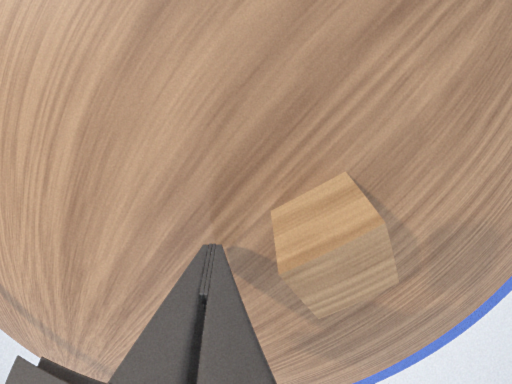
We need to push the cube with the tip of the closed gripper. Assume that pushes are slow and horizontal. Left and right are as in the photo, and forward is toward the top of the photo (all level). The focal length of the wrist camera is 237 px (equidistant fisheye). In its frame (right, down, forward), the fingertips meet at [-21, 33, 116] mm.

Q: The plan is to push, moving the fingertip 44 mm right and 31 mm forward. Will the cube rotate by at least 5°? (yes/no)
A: yes
